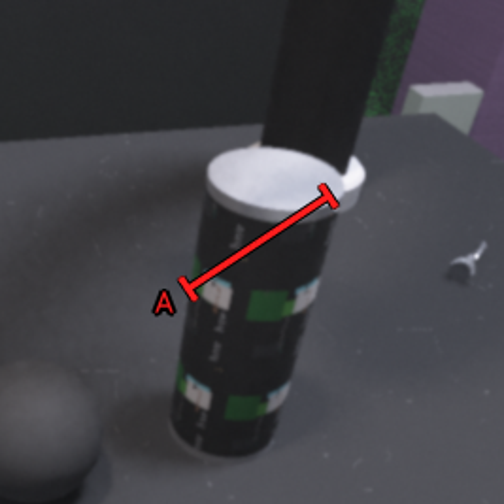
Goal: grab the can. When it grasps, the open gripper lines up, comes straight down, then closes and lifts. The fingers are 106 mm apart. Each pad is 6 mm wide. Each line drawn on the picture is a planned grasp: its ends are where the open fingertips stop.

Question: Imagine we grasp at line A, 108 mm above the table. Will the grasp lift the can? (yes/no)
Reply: yes
